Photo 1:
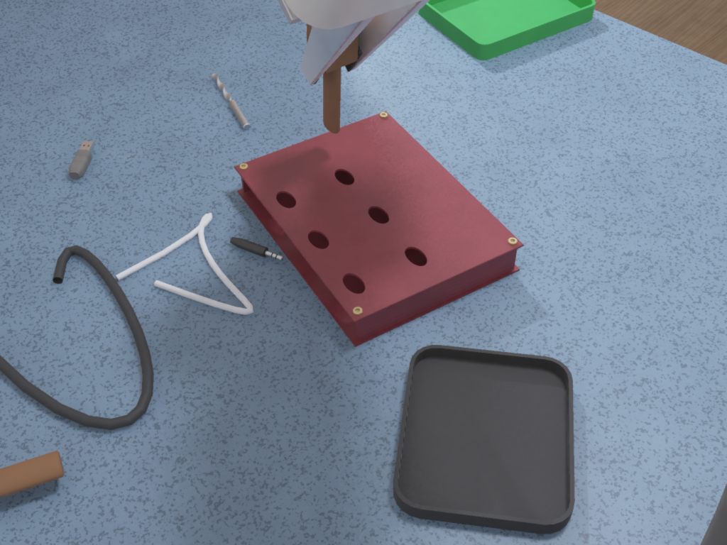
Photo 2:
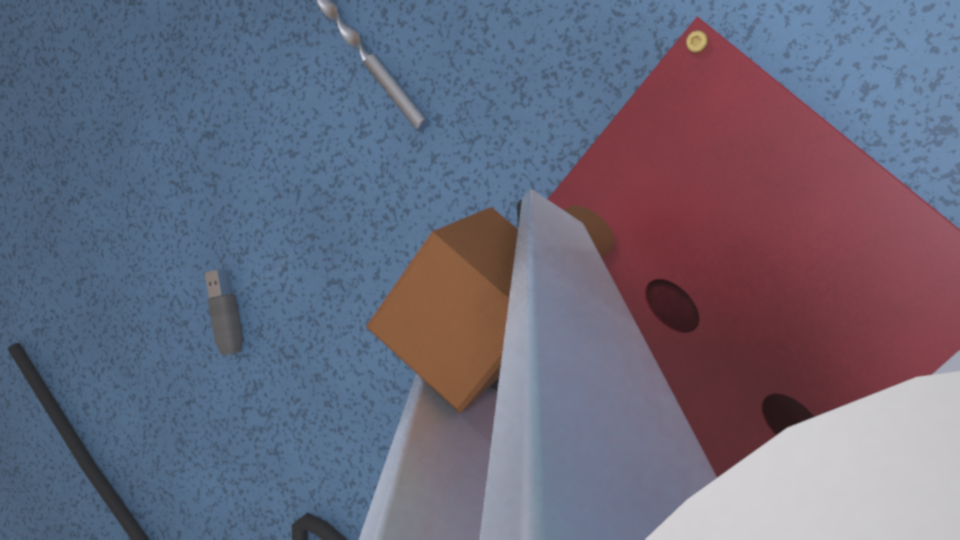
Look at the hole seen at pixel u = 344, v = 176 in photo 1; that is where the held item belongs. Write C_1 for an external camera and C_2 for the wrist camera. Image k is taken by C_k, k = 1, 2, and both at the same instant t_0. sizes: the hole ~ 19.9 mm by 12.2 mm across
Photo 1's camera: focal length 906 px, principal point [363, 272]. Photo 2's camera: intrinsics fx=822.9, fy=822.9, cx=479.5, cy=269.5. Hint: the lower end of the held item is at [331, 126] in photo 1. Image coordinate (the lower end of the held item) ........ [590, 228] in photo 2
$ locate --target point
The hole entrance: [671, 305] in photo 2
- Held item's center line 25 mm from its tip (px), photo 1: [331, 102]
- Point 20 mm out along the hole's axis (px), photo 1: [343, 155]
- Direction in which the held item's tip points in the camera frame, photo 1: [-0.04, 0.55, 0.84]
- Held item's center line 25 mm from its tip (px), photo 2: [564, 245]
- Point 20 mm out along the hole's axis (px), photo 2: [651, 312]
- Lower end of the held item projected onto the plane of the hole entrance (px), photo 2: [619, 226]
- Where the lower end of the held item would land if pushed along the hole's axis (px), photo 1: [332, 152]

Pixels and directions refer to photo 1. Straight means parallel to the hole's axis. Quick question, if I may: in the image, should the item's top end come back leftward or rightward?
It should come back 2° leftward.

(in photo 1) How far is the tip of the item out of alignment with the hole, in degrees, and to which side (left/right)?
2 degrees, left

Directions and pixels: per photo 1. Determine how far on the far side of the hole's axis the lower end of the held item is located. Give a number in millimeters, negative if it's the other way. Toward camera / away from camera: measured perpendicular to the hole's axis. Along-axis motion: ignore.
28.3

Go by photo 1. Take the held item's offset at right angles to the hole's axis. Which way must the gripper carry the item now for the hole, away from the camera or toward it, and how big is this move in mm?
Toward the camera, 28.3 mm.

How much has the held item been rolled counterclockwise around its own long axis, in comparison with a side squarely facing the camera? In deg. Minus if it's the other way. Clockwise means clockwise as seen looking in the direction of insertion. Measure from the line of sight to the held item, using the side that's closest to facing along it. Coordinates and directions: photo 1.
31

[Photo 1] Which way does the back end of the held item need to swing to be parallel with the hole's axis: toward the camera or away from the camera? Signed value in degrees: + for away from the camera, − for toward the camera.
11

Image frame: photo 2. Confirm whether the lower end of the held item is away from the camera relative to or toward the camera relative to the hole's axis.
Away

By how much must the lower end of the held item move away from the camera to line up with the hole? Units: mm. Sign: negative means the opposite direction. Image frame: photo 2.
-11.7
